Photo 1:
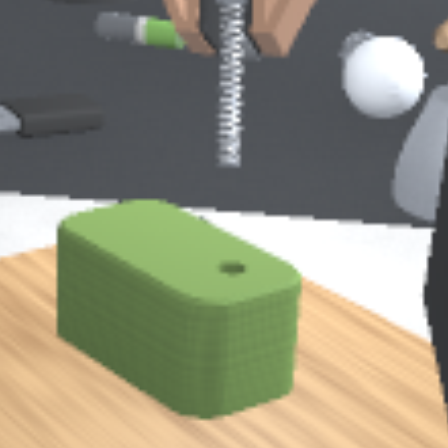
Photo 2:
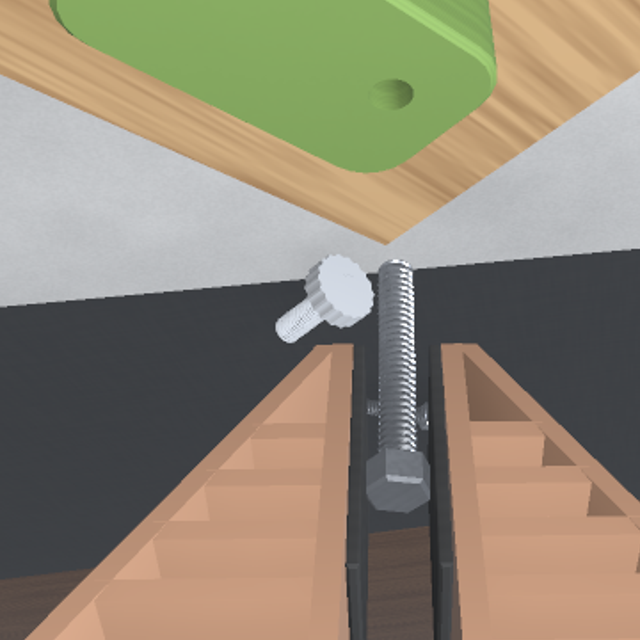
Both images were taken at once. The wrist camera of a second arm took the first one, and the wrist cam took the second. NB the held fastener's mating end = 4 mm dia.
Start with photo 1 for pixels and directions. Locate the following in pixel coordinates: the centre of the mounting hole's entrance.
(231, 268)
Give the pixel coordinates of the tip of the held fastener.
(228, 165)
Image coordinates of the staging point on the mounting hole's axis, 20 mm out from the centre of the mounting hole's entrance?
(238, 158)
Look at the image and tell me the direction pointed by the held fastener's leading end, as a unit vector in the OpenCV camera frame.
[-0.02, 0.97, 0.23]
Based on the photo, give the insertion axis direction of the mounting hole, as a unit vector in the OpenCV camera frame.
[-0.04, 0.91, 0.42]
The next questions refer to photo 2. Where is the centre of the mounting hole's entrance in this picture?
(390, 94)
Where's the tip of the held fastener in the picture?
(395, 270)
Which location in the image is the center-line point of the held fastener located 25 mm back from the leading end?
(397, 456)
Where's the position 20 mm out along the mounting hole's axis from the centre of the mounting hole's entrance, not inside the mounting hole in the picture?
(403, 244)
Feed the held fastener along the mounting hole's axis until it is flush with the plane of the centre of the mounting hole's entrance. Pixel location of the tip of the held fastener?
(383, 122)
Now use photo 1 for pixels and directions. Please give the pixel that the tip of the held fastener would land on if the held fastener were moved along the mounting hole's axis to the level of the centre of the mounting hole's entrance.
(221, 277)
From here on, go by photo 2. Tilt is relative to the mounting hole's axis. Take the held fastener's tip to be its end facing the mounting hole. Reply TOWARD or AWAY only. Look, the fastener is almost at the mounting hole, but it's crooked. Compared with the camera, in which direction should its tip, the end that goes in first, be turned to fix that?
TOWARD
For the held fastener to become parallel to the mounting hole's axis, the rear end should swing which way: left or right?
Right
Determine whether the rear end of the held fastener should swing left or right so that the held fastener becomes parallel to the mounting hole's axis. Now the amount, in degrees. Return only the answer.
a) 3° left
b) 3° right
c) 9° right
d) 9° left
b
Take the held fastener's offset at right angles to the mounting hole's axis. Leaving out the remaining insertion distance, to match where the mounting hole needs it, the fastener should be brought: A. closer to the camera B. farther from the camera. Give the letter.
A
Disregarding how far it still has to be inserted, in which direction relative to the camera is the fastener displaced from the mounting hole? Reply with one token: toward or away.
away
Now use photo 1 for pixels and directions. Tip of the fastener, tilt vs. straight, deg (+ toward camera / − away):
12°
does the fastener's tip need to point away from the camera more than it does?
yes
